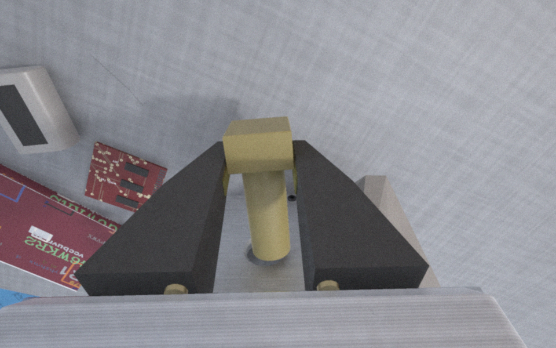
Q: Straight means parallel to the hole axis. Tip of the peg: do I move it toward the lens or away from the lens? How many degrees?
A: Away from the lens, 8°

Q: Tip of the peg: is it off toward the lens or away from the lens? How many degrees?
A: Toward the lens, 8°

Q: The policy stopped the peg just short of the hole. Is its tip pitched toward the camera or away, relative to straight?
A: Its tip is pitched toward the camera.

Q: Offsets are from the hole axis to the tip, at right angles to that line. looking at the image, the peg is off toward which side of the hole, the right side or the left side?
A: the right side

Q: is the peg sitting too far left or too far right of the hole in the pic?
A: too far right

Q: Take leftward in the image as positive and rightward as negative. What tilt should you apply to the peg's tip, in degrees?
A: 4°

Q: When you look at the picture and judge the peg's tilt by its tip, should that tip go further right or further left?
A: The tip should go further left.

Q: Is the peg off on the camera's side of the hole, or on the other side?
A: the camera's side

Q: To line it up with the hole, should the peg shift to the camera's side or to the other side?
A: the other side
